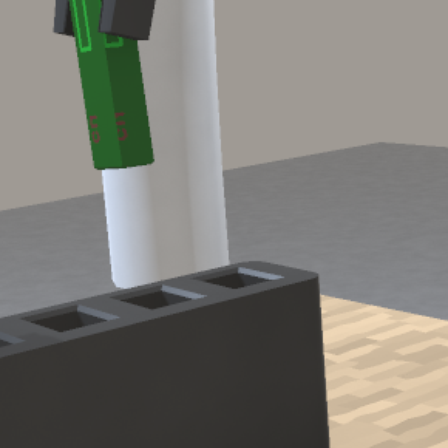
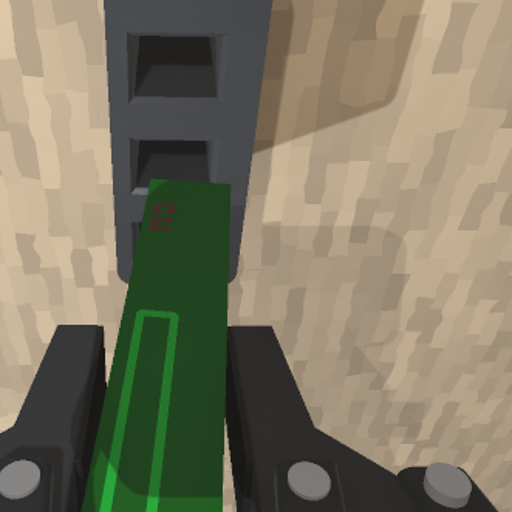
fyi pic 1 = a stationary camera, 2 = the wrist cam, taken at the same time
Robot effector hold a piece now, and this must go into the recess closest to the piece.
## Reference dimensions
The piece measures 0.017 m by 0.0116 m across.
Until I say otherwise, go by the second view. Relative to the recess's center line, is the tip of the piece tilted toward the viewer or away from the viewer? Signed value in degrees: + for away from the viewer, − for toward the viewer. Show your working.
Tip at (190, 200)
50 mm back along its center line: (166, 404)
If it were straight, that would be at (200, 407)
The difference has a component of 2.3 px toward the viewer
At about 3.69 px/mm, that's 2.3 / 3.69 = 0.6 mm
Its rear end leans asin(0.6 / 50) = 1° that way, so its tip points away from the viewer
So: 1

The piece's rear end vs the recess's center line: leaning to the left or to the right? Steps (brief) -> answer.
Tip at (190, 200)
50 mm back along its center line: (166, 404)
If it were straight, that would be at (200, 407)
The difference has a component of 33.2 px to the left
At about 6.6 px/mm, that's 33.2 / 6.6 = 5.0 mm
Its rear end leans asin(5.0 / 50) = 6° that way, so its tip points to the right
So: Left

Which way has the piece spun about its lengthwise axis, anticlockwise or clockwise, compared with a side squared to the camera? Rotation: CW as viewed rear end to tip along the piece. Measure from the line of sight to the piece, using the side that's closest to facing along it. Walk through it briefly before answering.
Across its tip, its midline runs from (154, 198) to (225, 203)
Square to the camera, that would run from (154, 196) to (225, 204)
So it's rolled about 3° anticlockwise
So: Anticlockwise

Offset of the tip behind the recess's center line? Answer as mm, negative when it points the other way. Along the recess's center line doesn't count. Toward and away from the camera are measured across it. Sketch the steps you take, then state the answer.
The second view: tip at (190, 200), recess at (176, 70)
The first view: tip at (124, 167), recess at (157, 296)
Let g be the gap along the axis, d the offset away from the second view's camera, and s the offset to the right in the second view
s ≈ 2.0 mm
In the second view it looks 28.0 mm out along the axis: 0.44 g + 0.9 d - 0.01 s = 28.0
In the first view it looks 41.5 mm out along the axis: 0.97 g - 0.14 d - 0.19 s = 41.5
Solving: g = 44.5 mm, d = 9.4 mm
So: 9.4
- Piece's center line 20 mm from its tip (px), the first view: (115, 103)
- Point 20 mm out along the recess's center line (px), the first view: (151, 237)
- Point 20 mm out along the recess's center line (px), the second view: (177, 107)
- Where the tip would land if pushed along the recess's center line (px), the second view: (185, 100)
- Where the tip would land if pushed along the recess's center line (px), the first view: (137, 303)
